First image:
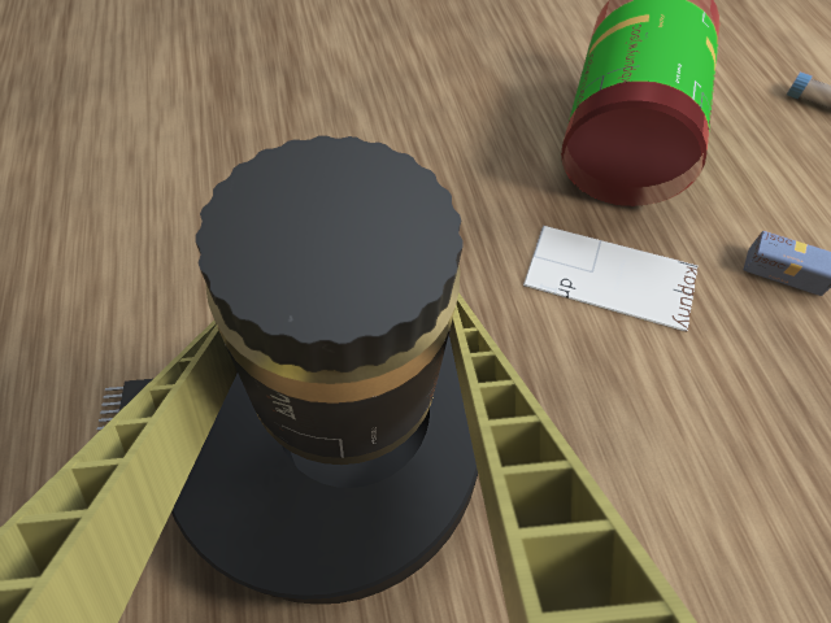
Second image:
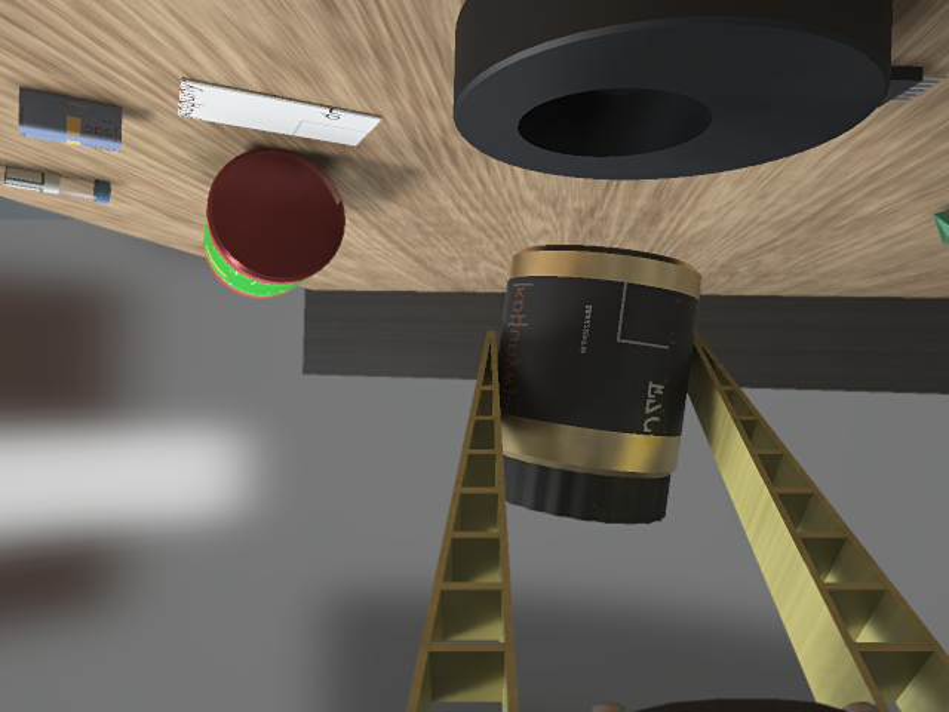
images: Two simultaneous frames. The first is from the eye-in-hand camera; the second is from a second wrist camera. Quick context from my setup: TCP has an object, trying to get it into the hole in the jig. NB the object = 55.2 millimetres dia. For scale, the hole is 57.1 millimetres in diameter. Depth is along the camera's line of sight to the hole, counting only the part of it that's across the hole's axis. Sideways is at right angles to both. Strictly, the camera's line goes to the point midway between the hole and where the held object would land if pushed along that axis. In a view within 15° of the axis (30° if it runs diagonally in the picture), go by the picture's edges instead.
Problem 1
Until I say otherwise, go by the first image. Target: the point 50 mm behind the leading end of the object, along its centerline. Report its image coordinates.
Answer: [336, 284]

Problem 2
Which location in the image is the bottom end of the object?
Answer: [344, 376]

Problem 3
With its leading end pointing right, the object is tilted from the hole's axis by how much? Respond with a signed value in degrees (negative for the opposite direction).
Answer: -6

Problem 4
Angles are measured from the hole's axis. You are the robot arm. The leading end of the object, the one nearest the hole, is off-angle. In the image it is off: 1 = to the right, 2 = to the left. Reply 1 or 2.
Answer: 2

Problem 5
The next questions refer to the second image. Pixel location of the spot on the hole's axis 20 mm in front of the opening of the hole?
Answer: [610, 193]

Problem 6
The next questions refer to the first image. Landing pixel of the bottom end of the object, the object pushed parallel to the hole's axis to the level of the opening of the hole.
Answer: [359, 423]

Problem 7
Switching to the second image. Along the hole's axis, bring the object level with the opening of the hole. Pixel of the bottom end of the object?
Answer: [608, 120]

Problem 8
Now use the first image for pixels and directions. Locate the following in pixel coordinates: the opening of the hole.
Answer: [353, 410]

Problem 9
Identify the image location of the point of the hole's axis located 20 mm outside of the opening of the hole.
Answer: [346, 389]

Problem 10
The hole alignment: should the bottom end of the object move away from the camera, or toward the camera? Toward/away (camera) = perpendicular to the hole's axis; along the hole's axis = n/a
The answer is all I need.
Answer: away

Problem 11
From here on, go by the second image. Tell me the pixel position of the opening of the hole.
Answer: [612, 127]

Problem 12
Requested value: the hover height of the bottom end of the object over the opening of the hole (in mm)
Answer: 42.0 mm

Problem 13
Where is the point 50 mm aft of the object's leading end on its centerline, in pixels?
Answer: [582, 431]

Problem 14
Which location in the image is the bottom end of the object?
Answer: [604, 263]
